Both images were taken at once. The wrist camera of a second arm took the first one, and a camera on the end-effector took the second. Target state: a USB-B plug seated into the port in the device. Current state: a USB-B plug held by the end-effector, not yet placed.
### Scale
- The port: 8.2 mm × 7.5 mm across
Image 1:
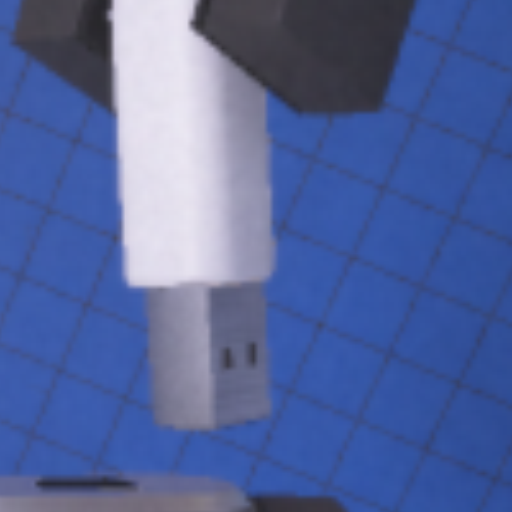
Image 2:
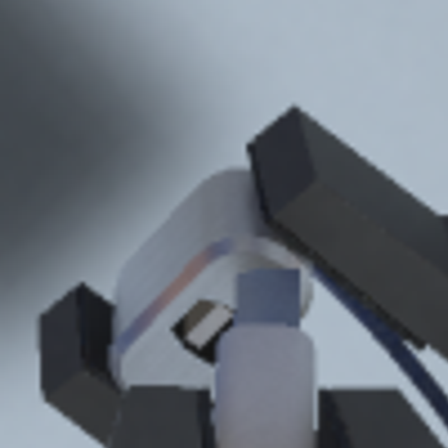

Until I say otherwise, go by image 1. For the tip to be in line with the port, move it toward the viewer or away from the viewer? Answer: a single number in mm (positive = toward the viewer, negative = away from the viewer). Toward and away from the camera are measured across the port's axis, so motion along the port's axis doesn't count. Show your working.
Image 1: tip at [207, 423], port at [83, 484]
Image 2: tip at [266, 294], port at [209, 329]
Let g be the gap along the axis, d the offset away from image 1's camera, and s the offset to the right in image 1
s ≈ 10.3 mm
In image 1 it looks 5.3 mm out along the axis: 0.99 g + 0.13 d = 5.3
In image 2 it looks -4.0 mm out along the axis: 0.58 g - 0.65 d - 0.49 s = -4.0
Solving: g = 5.0 mm, d = 2.8 mm
Answer: +2.8
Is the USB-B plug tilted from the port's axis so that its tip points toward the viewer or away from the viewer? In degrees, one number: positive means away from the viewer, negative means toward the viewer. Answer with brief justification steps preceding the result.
If it were straight, the USB-B plug would be seen about 84° from end-on
It's seen about 83° from end-on
Its tail end leans 84 - 83 = 1° toward the viewer, so its tip points away from the viewer
Answer: +1
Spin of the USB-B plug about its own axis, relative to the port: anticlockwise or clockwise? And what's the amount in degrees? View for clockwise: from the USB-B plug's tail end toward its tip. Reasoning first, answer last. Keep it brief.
Across its tip, its midline runs from [173, 422] to [243, 424]
Matched to the port, that would run from [196, 419] to [219, 427]
So it's rolled about 38° anticlockwise
Answer: anticlockwise, 38°
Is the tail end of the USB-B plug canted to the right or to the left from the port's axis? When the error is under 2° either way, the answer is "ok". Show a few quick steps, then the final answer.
Tip at [207, 423]
30 mm back along its center line: [188, 64]
If it were straight, that would be at [213, 64]
The difference has a component of 24.8 px to the left
At about 12.12 px/mm, that's 24.8 / 12.12 = 2.0 mm
Its tail end leans asin(2.0 / 30) = 4° that way, so its tip points to the right
Answer: left
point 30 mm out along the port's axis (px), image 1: [87, 122]
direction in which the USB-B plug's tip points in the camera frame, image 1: [0.06, 0.99, 0.09]
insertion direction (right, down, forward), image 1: [-0.01, 1.00, 0.08]
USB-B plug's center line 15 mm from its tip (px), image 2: [265, 378]
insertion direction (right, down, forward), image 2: [0.00, -0.56, 0.83]
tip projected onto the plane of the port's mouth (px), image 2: [265, 270]
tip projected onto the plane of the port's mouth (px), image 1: [206, 481]
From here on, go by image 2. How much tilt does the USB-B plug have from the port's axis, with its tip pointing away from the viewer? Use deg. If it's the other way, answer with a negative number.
-3
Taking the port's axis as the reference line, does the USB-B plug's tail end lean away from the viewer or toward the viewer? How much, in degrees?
away, 3°
